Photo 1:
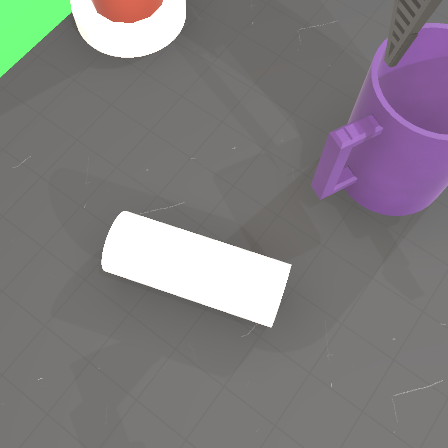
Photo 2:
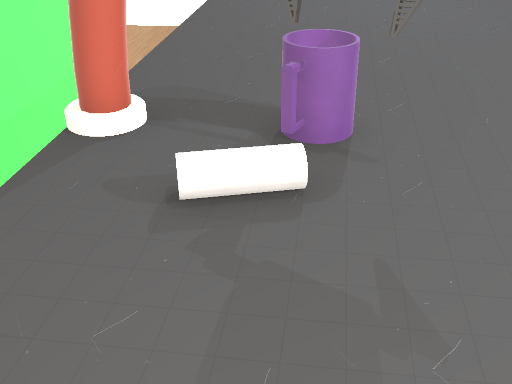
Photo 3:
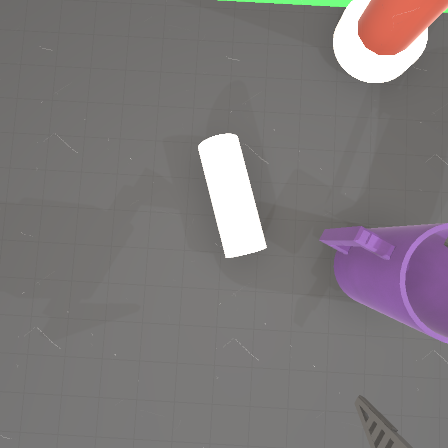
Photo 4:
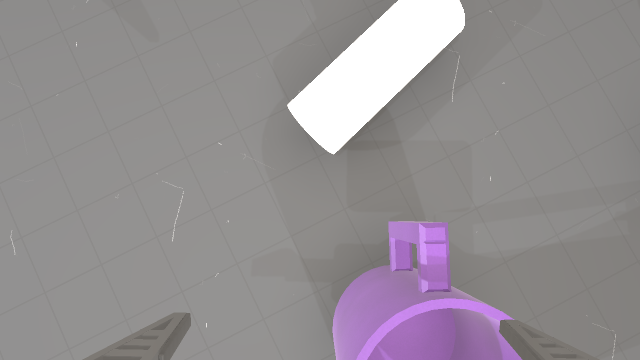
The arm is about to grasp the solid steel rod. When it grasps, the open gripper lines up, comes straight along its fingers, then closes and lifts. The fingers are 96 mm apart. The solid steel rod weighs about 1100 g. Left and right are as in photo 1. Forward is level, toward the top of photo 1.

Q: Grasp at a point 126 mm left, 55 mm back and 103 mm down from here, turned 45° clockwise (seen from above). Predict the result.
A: It's held firmly, and lifts cleanly.
